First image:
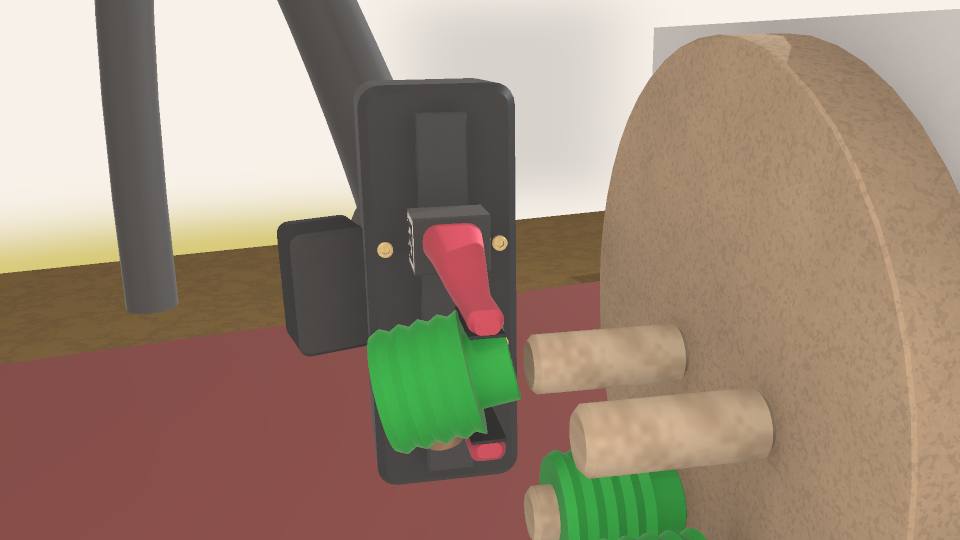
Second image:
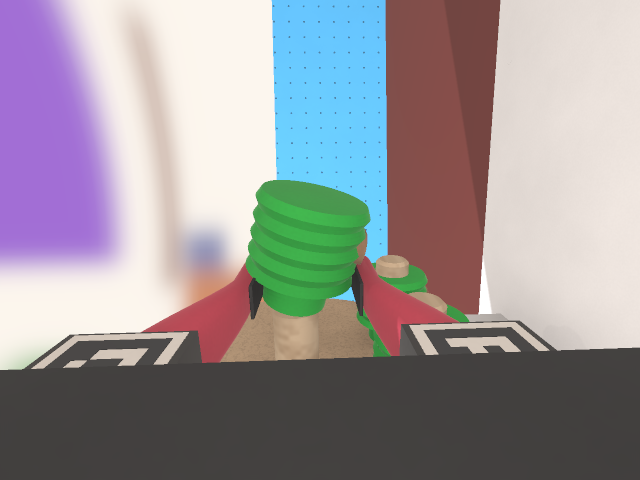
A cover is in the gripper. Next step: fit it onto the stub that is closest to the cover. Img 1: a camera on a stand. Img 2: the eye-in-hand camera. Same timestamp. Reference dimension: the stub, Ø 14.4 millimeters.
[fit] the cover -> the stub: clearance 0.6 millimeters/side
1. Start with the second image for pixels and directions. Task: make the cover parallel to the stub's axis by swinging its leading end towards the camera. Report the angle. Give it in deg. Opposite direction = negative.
8
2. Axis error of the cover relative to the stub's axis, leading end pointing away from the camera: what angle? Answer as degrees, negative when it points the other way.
8
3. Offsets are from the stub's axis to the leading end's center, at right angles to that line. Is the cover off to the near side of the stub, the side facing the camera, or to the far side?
near
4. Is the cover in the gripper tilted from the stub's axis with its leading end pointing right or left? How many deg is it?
13° left
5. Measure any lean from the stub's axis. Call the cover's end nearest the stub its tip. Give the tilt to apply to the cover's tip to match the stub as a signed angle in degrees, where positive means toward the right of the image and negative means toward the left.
+13°
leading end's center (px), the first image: (511, 360)
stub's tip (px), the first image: (528, 364)
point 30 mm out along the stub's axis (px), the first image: (404, 375)
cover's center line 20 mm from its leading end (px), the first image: (432, 381)
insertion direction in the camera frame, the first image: [0.98, -0.06, 0.17]
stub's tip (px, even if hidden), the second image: (295, 303)
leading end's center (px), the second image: (293, 297)
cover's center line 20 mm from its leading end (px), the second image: (307, 237)
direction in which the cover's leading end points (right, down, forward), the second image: [-0.22, 0.91, 0.36]
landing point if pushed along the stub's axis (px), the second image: (294, 308)
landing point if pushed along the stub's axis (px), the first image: (525, 359)
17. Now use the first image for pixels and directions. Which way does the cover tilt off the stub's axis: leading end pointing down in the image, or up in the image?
up
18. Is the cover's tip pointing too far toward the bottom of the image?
No
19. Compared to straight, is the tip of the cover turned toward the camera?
Yes
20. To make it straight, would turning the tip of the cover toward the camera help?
No
